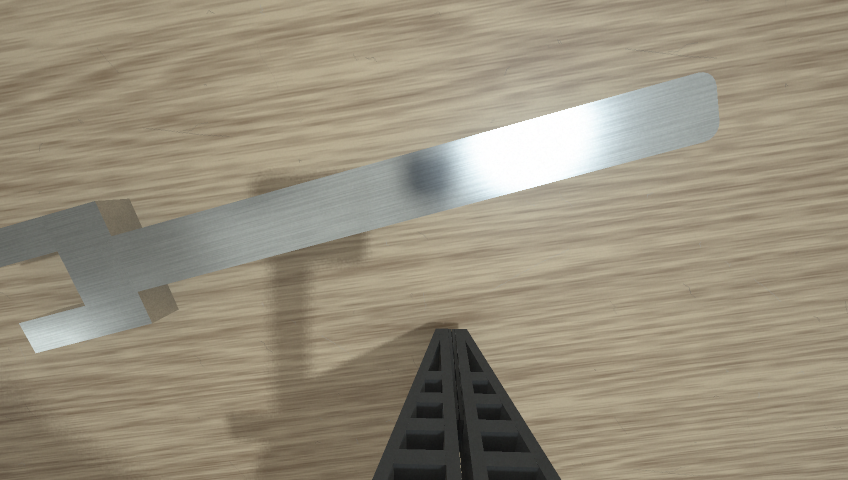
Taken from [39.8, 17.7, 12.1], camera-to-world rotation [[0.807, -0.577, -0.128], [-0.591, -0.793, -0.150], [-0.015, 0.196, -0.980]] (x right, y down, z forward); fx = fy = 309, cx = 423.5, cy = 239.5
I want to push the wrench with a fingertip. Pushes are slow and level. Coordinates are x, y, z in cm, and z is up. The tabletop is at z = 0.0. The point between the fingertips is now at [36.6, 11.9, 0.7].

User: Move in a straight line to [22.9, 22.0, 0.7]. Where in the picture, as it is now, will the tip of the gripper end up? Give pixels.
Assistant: [36, 338]

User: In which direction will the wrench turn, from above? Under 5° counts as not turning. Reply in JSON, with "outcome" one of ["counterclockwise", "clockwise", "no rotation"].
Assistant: {"outcome": "no rotation"}
